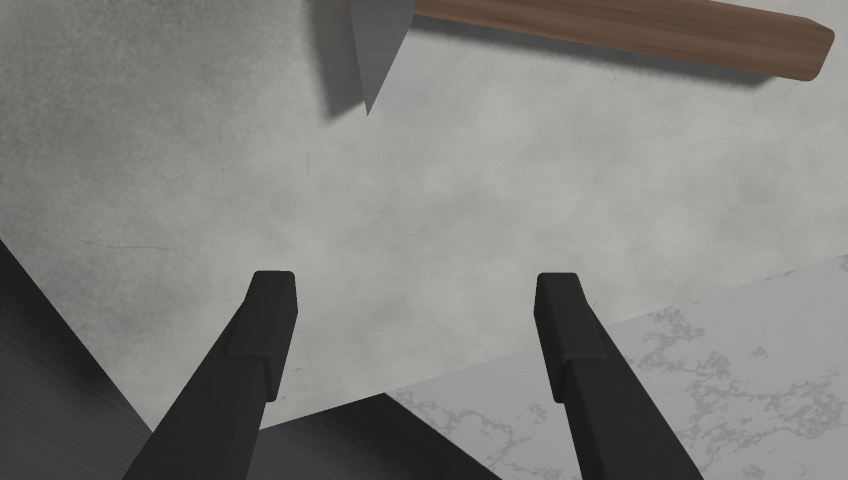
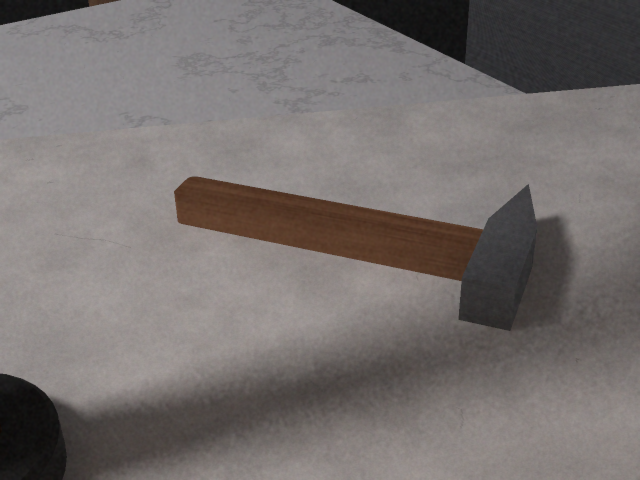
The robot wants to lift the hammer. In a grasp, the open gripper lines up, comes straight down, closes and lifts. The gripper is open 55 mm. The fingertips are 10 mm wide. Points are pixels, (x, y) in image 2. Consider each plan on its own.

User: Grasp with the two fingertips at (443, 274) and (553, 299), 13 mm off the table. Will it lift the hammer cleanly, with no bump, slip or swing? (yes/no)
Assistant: yes

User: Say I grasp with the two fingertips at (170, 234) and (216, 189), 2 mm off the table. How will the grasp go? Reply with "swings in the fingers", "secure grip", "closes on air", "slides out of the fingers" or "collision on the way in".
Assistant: swings in the fingers

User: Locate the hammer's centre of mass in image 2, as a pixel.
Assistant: (483, 256)

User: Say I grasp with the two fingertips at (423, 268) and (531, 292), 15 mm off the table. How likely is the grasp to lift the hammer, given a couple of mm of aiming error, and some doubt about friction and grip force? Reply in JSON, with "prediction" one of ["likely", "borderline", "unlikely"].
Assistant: {"prediction": "likely"}

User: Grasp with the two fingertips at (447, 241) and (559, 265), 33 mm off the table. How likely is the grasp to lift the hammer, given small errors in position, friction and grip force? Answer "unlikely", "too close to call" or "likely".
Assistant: unlikely

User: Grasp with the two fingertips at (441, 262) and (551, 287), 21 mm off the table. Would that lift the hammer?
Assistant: Yes

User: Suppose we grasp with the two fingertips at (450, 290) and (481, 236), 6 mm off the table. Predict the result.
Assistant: It's held firmly, and lifts cleanly.
